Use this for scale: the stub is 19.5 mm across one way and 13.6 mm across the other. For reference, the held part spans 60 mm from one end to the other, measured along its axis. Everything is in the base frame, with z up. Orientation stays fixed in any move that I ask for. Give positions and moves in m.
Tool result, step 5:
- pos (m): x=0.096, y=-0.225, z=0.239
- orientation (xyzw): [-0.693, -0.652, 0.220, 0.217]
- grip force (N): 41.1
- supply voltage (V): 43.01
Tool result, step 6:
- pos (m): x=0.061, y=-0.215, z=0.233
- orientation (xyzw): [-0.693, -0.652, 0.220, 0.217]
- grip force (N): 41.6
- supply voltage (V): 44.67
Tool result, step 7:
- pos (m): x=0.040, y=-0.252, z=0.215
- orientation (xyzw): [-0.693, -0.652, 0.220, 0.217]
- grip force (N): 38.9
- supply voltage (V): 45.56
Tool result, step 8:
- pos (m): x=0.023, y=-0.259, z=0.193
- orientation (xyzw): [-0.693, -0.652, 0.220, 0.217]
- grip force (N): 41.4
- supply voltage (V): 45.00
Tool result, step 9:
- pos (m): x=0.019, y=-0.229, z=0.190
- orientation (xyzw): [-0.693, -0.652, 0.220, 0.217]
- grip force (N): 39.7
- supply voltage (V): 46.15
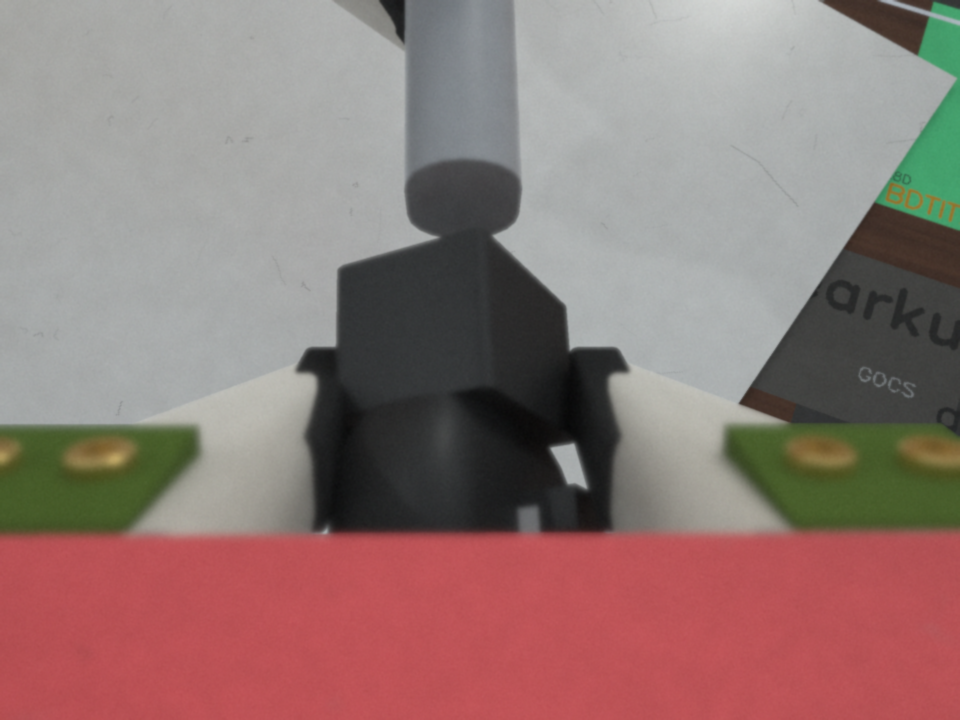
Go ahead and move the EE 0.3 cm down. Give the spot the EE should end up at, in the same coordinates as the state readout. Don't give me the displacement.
x=0.019, y=-0.229, z=0.187

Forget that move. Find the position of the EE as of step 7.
x=0.040, y=-0.252, z=0.215
